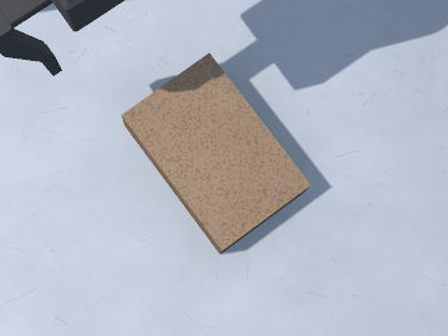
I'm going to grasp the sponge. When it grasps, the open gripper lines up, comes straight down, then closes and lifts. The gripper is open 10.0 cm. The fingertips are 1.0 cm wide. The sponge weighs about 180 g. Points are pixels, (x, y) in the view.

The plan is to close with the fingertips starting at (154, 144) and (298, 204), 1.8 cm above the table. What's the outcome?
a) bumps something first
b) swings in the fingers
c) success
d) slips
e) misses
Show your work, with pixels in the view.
Way in: a finger hits the sponge at (149, 146).
Answer: a
